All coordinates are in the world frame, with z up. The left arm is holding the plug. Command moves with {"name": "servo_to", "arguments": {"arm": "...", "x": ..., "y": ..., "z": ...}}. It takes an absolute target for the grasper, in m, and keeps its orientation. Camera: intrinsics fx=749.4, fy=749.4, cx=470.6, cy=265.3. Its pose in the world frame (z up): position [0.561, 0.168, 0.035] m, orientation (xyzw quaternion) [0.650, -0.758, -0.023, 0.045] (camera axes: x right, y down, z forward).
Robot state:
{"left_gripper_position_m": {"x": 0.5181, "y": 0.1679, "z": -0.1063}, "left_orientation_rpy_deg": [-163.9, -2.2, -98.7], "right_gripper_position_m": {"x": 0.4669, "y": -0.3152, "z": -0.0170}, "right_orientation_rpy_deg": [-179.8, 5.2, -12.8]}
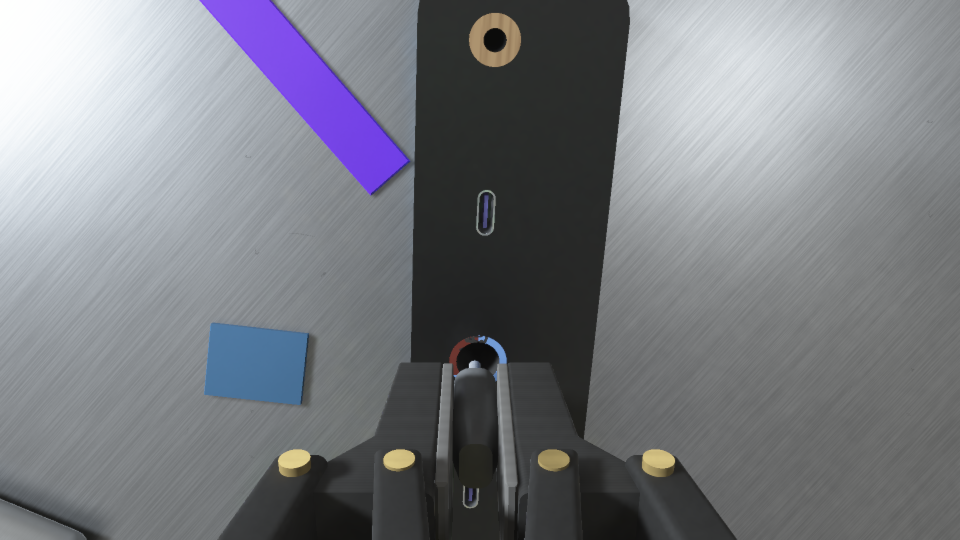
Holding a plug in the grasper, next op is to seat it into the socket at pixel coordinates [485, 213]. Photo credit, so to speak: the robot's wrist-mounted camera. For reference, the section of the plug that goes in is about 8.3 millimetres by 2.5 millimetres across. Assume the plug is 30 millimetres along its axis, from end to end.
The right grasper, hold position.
{"name": "servo_to", "arguments": {"arm": "right", "x": 0.4669, "y": -0.3152, "z": -0.0170}}
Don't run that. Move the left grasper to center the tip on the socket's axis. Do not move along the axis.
{"name": "servo_to", "arguments": {"arm": "left", "x": 0.5513, "y": 0.1609, "z": -0.0975}}
